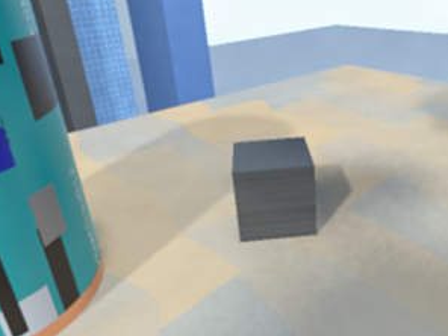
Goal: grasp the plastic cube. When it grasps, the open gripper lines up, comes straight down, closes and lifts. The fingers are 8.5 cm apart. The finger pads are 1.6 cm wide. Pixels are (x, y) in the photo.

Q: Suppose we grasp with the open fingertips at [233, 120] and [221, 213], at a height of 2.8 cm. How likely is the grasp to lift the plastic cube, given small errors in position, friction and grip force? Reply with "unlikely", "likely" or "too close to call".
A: too close to call
